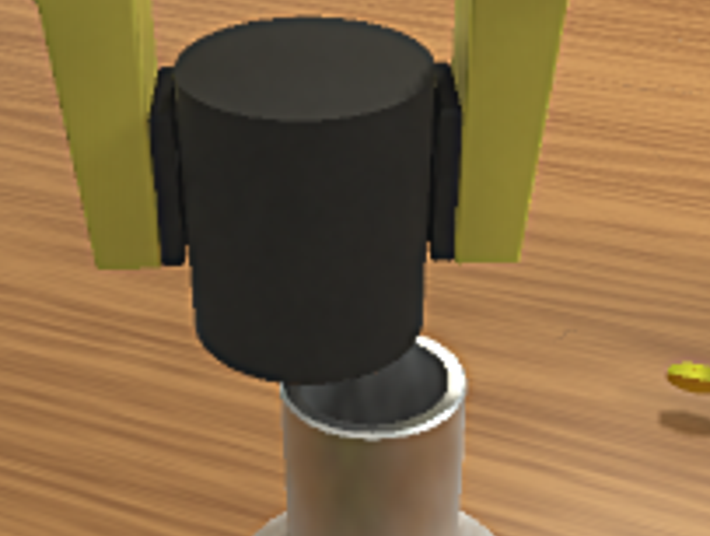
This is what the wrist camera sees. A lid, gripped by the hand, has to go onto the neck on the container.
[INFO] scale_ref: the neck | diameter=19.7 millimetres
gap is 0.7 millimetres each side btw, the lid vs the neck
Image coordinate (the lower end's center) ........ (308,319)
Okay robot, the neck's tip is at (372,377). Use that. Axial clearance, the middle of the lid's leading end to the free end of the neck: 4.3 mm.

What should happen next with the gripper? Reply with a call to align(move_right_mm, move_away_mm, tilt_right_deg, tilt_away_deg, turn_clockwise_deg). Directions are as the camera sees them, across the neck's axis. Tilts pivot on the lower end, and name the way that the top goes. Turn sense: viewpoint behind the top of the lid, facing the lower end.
align(6.6, -4.9, -1, 0, 0)

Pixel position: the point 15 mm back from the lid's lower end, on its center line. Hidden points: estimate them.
(306,192)

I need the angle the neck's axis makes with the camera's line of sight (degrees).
54 degrees

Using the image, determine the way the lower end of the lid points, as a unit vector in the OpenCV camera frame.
[0.01, 0.78, 0.62]

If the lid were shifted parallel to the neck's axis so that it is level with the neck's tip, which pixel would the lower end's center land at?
(310,352)
